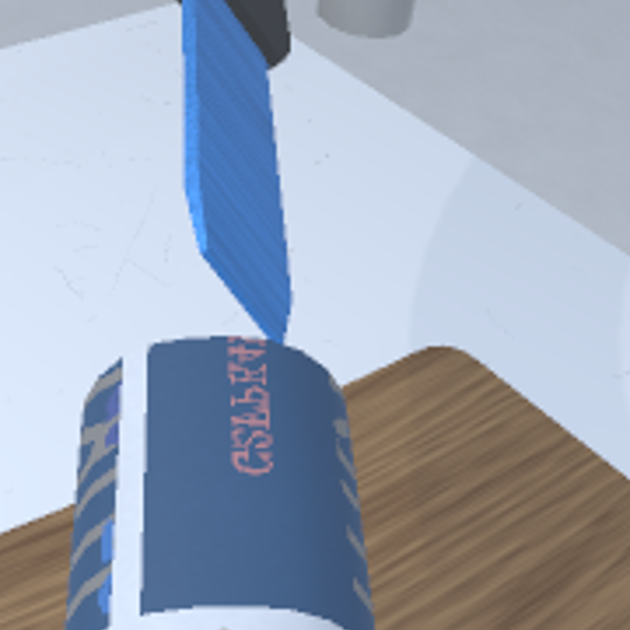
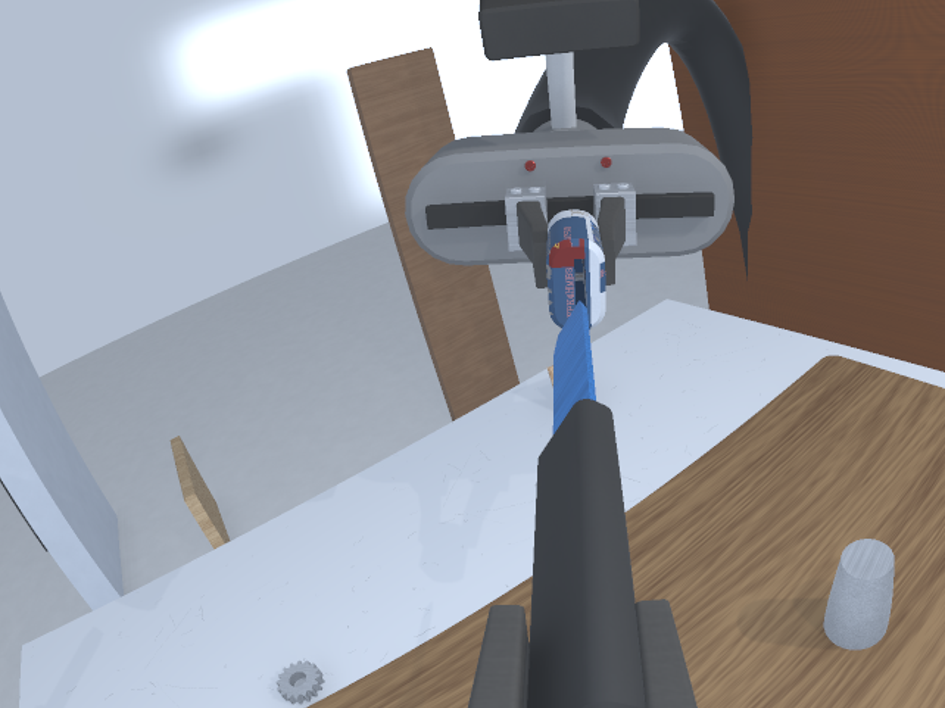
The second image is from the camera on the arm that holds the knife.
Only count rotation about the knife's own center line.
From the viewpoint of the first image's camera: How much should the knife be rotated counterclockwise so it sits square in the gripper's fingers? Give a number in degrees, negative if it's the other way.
-31
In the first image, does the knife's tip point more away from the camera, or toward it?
Toward
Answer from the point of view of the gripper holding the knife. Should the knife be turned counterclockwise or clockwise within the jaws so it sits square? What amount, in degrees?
31° counterclockwise
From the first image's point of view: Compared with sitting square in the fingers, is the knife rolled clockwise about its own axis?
No
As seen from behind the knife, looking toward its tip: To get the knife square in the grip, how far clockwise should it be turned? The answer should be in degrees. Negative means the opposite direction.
-31
